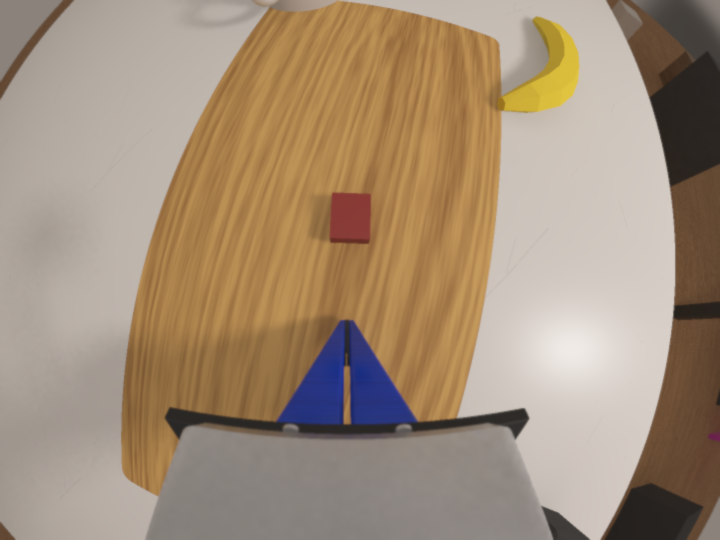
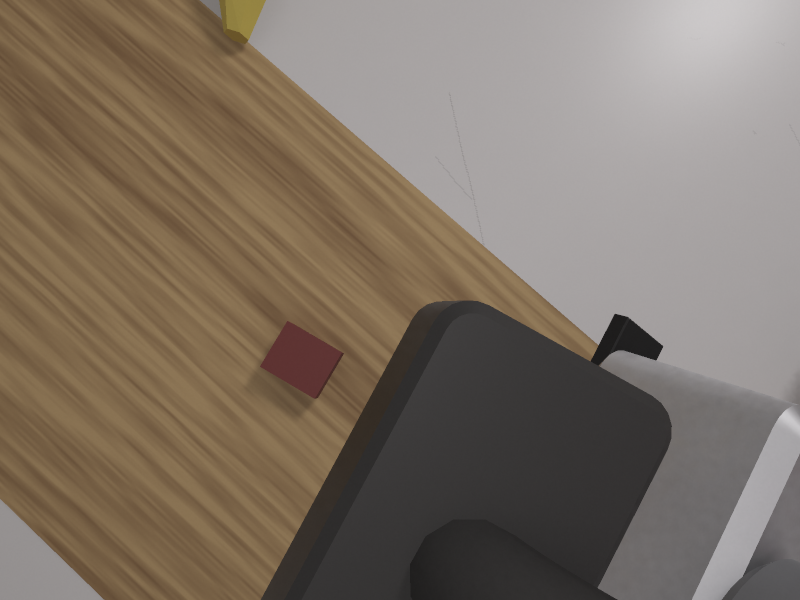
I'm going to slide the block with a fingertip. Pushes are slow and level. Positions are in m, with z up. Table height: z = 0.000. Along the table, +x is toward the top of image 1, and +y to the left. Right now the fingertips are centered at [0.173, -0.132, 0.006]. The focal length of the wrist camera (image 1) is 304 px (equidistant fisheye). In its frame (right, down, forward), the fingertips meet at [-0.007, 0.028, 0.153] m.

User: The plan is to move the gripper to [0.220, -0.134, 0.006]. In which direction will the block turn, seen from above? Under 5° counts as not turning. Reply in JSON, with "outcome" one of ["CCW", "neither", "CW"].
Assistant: {"outcome": "neither"}
